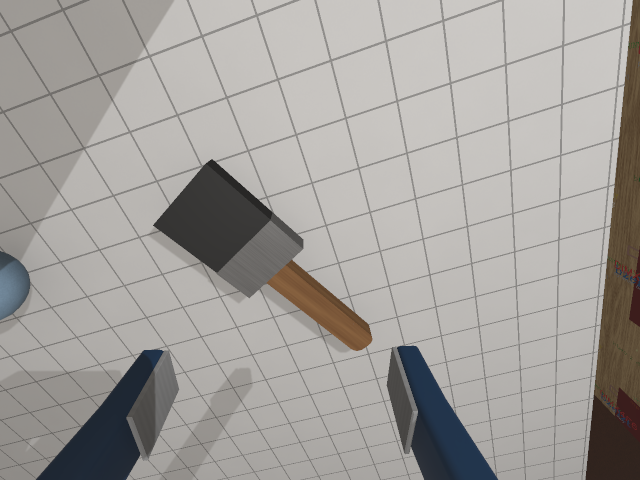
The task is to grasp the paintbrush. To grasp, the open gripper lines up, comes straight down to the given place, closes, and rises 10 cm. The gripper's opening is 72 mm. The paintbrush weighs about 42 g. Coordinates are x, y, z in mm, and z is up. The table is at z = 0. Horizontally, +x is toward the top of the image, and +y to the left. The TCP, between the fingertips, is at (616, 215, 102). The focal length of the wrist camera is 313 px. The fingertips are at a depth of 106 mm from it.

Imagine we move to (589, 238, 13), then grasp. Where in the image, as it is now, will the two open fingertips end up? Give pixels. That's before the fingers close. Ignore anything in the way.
(201, 287) and (316, 286)

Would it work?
No.
